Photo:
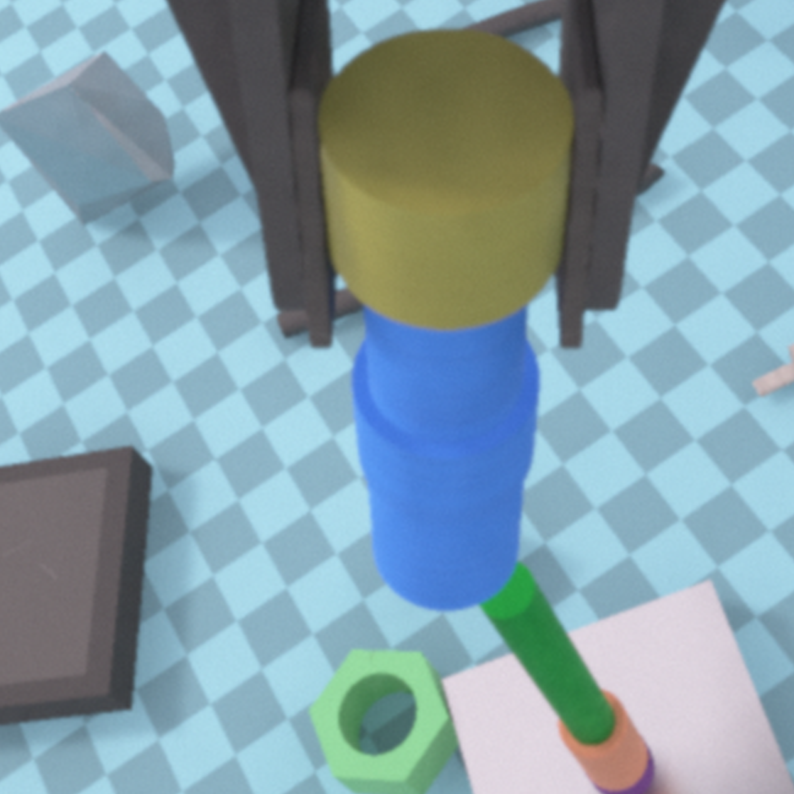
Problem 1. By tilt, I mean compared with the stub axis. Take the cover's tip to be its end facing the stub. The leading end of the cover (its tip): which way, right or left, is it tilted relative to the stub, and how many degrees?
Left, 15.3°

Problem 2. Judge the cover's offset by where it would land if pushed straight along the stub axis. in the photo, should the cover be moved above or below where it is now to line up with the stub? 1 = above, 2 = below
1

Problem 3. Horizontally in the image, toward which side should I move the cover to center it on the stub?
The right.

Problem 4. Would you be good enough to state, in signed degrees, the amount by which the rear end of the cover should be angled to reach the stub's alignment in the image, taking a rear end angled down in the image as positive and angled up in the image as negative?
+4.6°

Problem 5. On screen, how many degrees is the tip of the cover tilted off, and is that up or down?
4.6°, down

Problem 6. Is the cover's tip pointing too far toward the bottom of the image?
Yes
